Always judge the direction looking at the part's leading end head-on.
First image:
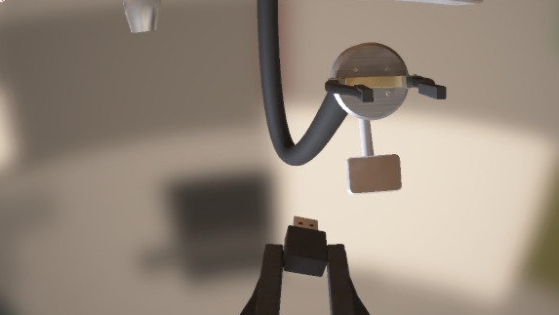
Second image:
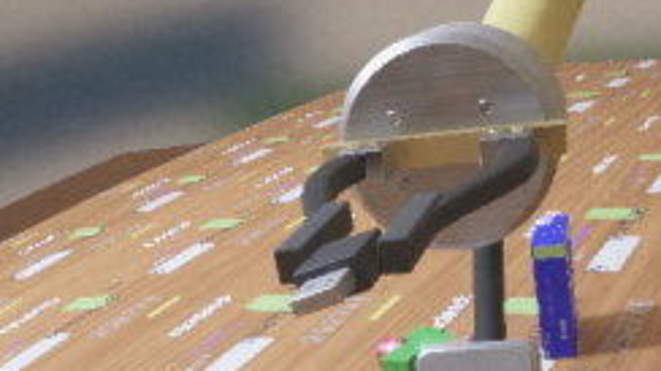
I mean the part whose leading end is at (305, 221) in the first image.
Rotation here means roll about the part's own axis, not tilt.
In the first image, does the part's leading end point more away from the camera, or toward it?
Away
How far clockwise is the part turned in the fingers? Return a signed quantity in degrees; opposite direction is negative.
-13
